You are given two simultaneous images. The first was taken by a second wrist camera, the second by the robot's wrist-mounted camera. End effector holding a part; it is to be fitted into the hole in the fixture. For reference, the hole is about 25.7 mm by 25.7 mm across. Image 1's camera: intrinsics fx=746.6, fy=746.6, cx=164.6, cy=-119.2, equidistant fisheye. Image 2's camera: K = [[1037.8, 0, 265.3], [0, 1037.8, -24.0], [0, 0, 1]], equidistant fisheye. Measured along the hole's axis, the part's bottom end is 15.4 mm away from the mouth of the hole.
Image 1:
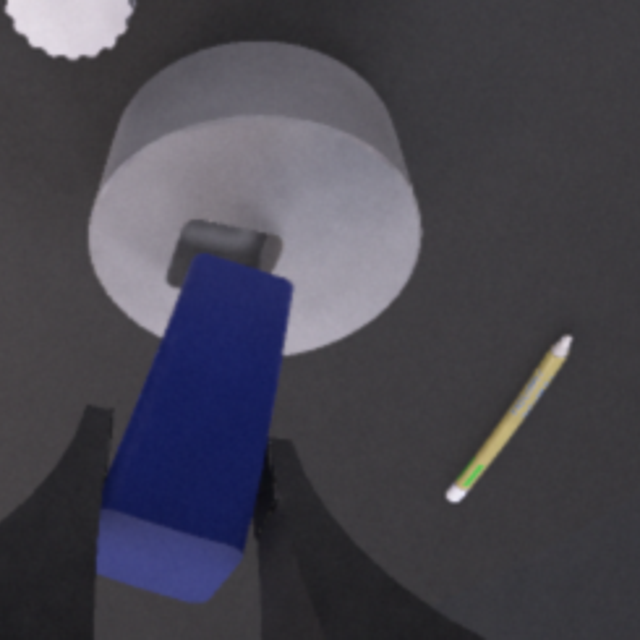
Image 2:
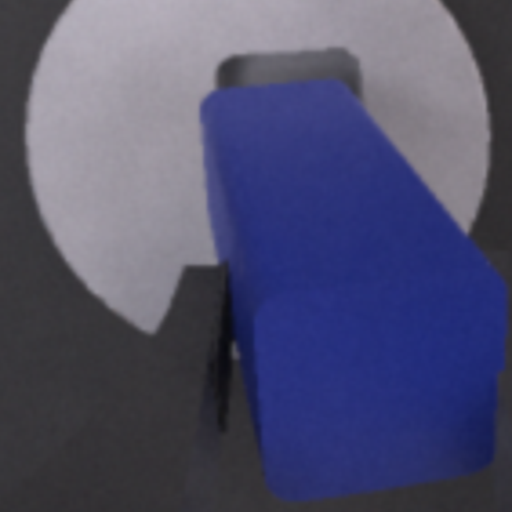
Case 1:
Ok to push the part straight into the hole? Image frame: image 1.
No. Tilt the part's rear end 8° to the right and 6° further from the camera, pivoting on its leading end. Move the part 2 mm to the left and 1 mm further from the camera. Then slide it straight in.
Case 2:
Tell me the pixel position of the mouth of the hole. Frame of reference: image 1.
(223, 263)
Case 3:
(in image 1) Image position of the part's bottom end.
(231, 302)
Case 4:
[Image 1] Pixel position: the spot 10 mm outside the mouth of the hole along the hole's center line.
(222, 290)
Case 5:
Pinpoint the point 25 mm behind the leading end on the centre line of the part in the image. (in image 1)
(211, 373)
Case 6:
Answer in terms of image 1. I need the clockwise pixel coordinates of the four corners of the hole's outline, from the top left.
(187, 217), (287, 238), (257, 305), (163, 285)
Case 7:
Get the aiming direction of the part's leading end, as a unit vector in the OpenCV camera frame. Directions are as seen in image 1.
[0.24, -0.14, 0.96]
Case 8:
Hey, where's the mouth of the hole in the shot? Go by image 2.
(291, 123)
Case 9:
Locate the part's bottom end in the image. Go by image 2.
(279, 156)
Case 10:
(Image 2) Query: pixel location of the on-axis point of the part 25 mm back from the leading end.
(304, 212)
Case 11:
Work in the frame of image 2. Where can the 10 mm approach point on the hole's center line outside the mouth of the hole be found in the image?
(290, 137)
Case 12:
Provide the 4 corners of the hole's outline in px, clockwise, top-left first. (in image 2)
(213, 57), (358, 47), (366, 187), (225, 196)
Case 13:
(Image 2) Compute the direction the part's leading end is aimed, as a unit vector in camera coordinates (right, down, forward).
[-0.13, -0.15, 0.98]
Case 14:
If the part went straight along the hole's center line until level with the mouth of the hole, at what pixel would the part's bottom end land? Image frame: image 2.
(280, 133)
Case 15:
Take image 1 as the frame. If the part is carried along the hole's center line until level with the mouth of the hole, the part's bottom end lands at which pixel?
(232, 260)
